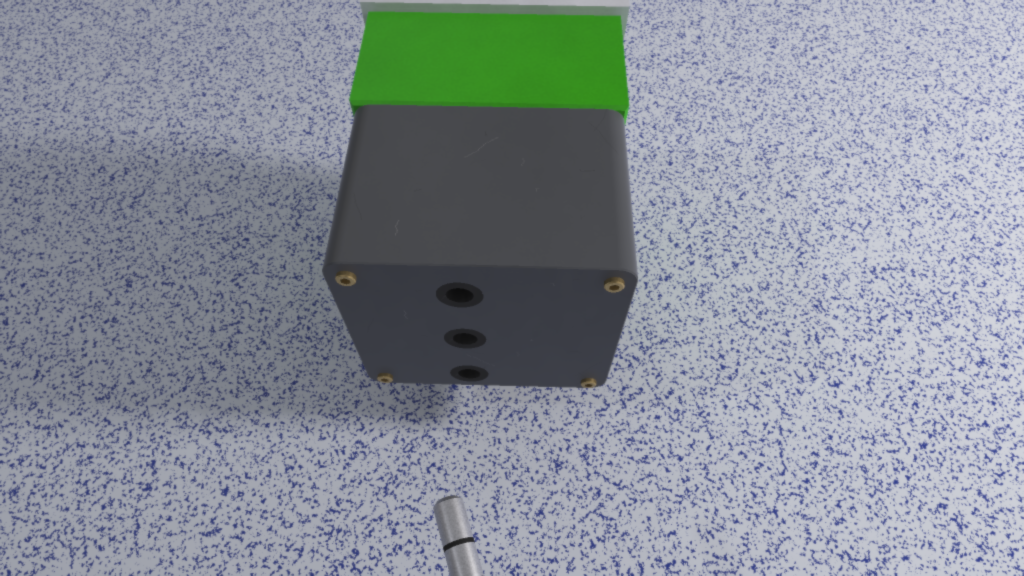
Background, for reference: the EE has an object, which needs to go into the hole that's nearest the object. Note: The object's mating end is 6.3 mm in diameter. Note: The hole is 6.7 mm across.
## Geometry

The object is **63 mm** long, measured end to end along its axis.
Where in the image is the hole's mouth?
(459, 295)

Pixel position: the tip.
(446, 499)

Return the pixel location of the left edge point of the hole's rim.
(445, 294)

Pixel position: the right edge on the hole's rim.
(473, 296)

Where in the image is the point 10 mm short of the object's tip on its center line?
(459, 548)

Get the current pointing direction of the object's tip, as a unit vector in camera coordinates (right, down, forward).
[-0.30, -0.81, 0.50]

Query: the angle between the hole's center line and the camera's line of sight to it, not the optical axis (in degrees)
59

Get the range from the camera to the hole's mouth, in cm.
15.7 cm

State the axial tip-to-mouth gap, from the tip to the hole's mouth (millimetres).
47.2

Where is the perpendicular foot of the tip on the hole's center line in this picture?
(444, 494)

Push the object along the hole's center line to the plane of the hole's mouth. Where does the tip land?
(461, 303)

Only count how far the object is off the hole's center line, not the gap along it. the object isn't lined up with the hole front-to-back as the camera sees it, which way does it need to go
forward, toward the camera

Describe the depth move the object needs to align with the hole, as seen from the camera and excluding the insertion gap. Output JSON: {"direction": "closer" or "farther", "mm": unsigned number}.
{"direction": "closer", "mm": 3.6}

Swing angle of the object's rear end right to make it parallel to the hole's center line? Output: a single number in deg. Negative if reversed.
-19

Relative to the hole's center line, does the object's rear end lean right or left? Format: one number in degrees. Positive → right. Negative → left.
19
